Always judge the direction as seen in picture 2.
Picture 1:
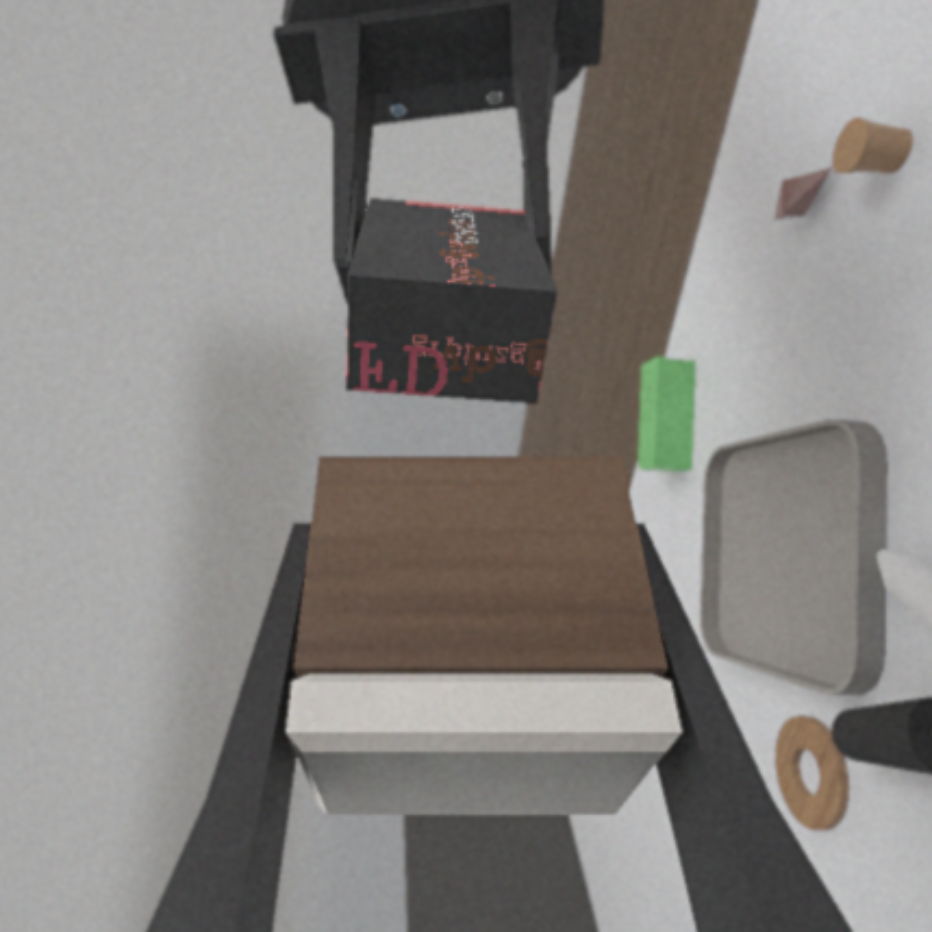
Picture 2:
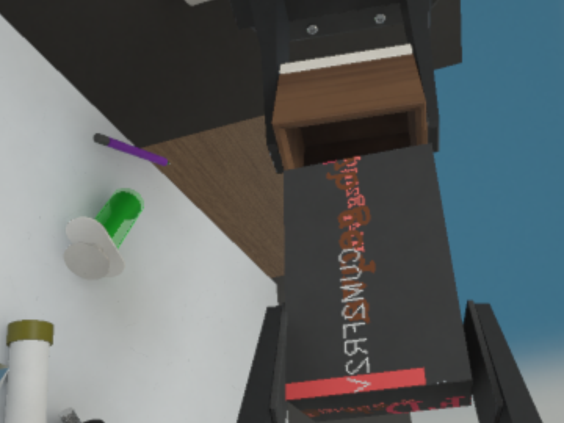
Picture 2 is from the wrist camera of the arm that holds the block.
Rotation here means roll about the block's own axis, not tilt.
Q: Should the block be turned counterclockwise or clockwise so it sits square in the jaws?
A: Clockwise
